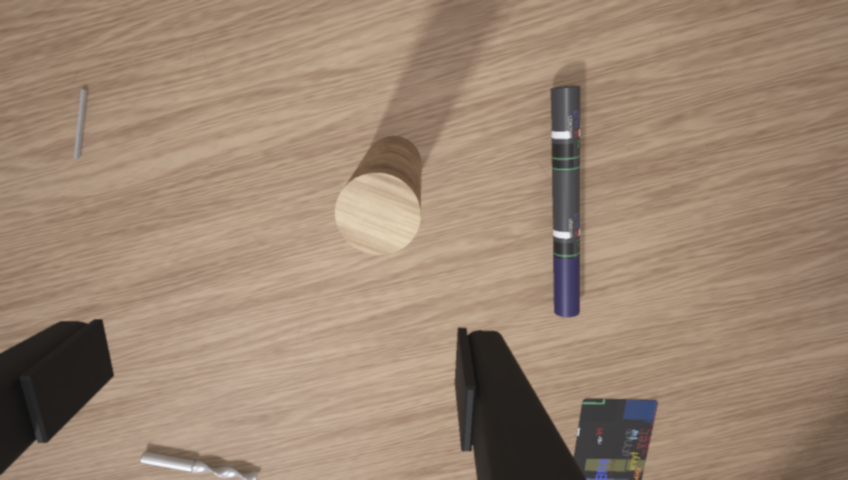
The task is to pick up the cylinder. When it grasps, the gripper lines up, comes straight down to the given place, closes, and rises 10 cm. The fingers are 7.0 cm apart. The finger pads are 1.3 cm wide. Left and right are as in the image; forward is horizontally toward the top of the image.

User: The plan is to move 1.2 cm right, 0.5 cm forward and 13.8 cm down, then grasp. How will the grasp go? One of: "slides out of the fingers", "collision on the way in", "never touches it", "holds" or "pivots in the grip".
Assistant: holds

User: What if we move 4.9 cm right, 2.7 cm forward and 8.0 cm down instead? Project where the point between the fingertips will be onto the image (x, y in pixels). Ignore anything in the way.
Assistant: (485, 154)

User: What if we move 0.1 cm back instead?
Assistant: (283, 355)

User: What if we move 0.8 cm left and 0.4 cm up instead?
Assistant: (237, 361)

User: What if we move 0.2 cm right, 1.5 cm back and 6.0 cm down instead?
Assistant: (341, 293)
